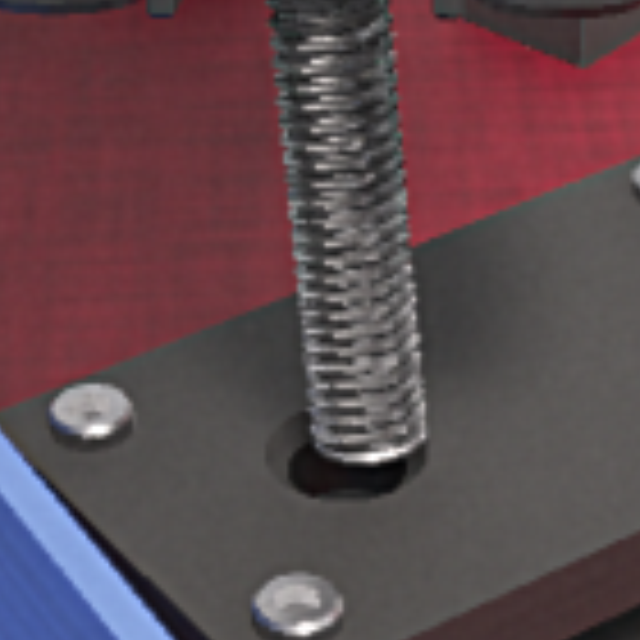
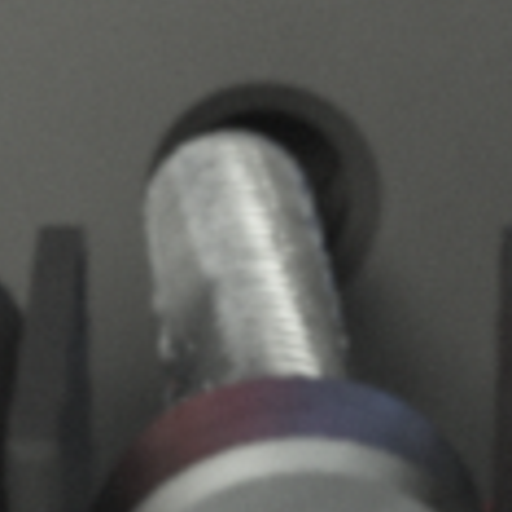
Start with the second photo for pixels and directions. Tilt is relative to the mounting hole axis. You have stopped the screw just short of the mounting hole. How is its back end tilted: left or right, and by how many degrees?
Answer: Right, 4°
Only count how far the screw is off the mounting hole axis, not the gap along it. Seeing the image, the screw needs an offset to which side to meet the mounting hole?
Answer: The right
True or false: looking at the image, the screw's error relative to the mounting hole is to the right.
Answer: False
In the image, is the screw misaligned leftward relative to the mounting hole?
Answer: Yes
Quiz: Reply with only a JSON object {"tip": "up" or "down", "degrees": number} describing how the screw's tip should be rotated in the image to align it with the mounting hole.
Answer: {"tip": "down", "degrees": 10}
